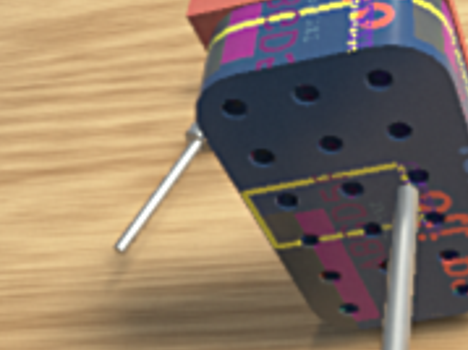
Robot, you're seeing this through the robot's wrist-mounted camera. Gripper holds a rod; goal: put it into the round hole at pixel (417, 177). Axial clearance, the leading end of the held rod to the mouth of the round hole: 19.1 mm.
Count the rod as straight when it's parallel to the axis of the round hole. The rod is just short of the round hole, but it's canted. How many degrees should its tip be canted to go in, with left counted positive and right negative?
+3°
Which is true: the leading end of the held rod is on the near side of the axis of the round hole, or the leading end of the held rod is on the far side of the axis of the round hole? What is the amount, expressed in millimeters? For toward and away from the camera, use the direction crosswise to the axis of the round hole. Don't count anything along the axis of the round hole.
near side, 17.5 mm
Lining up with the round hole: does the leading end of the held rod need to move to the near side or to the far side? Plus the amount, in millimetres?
far side, 17.5 mm
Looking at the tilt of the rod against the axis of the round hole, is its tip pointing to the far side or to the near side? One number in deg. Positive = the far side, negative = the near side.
5
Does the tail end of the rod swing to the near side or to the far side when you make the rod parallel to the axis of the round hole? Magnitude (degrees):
far side, 5 deg
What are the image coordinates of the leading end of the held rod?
(406, 193)
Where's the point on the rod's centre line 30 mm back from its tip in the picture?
(396, 331)
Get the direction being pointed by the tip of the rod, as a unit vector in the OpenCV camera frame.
[0.01, -0.64, 0.77]
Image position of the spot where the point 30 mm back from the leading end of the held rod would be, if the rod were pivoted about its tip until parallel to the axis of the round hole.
(407, 341)
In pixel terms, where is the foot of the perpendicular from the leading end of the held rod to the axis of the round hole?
(419, 252)
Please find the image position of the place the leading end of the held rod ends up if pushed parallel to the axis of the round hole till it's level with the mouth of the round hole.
(406, 118)
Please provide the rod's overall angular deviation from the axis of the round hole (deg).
6 deg
